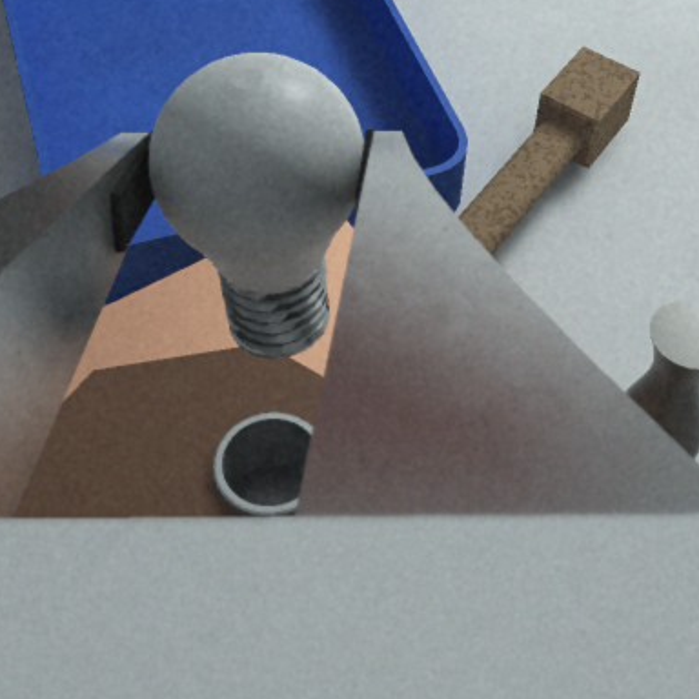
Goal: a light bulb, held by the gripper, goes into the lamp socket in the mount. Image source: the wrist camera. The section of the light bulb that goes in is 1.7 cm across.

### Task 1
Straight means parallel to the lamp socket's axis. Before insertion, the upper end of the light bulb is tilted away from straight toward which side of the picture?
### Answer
Left

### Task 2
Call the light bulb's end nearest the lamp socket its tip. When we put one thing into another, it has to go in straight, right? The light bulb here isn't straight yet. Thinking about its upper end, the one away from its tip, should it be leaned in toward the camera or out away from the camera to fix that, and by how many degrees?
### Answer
In toward the camera, 2.6 degrees.

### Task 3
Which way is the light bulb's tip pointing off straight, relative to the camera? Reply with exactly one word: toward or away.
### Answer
toward

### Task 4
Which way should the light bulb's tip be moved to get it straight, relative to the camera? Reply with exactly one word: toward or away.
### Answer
away

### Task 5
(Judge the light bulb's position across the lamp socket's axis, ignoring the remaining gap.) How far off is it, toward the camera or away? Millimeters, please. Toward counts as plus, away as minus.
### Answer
-0.9 mm

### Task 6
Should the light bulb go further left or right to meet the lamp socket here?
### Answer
left

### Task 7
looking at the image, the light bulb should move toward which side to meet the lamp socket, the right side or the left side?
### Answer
the left side
